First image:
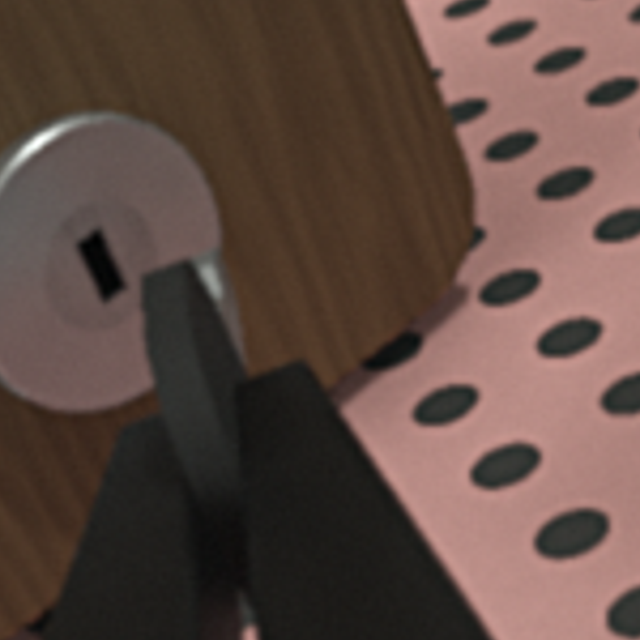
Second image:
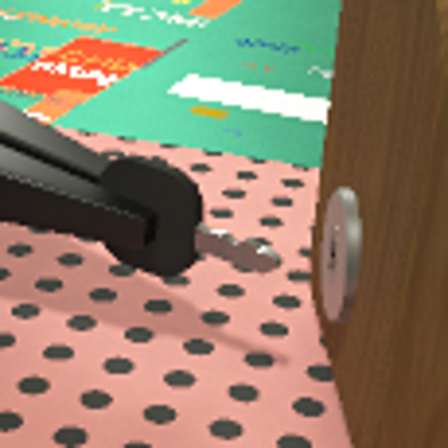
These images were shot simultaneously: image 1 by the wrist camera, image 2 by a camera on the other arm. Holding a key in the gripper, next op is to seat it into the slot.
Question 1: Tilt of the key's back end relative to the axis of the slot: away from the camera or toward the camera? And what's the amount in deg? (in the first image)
26.3° toward

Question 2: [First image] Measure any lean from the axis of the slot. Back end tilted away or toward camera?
toward
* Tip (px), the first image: (208, 261)
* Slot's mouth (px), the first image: (101, 265)
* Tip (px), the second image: (279, 263)

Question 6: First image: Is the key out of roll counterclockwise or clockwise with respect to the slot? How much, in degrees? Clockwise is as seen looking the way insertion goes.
0.0°

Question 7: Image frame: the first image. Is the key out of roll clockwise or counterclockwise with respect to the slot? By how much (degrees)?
0.0°
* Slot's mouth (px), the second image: (332, 255)
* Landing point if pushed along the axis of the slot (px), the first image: (135, 240)

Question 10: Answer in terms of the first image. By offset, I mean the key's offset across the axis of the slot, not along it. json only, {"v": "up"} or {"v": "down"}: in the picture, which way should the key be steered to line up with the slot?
{"v": "down"}

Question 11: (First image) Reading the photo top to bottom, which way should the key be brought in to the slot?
Toward the bottom
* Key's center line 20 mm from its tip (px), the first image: (220, 364)
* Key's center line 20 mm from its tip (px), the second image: (197, 234)
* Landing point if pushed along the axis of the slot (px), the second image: (336, 265)
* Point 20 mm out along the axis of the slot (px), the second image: (237, 253)

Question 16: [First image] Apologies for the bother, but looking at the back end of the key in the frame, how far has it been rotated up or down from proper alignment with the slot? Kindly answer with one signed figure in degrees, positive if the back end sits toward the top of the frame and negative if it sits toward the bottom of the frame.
-23.0°

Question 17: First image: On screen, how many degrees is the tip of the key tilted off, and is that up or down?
23.0°, up

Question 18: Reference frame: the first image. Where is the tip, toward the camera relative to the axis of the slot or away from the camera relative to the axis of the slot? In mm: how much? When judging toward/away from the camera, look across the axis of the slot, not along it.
2.8 mm away

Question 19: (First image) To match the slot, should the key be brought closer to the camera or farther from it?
Closer

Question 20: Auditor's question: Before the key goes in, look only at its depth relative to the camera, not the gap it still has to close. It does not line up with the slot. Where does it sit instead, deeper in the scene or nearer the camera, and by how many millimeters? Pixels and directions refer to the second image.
Nearer the camera, 3.8 mm

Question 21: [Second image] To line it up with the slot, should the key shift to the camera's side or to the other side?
the other side
